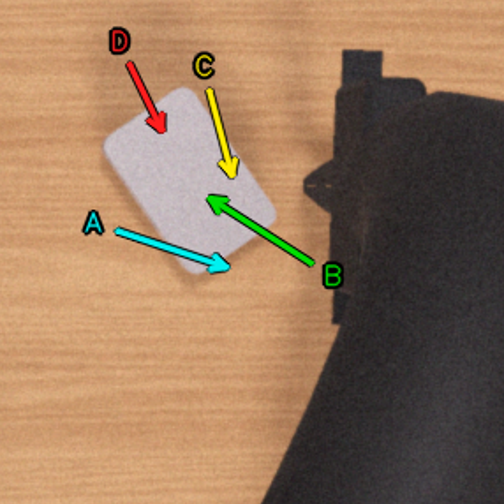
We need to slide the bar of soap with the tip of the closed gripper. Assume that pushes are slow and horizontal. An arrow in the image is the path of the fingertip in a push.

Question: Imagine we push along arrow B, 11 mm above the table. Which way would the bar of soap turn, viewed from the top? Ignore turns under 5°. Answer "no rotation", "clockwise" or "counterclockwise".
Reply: no rotation
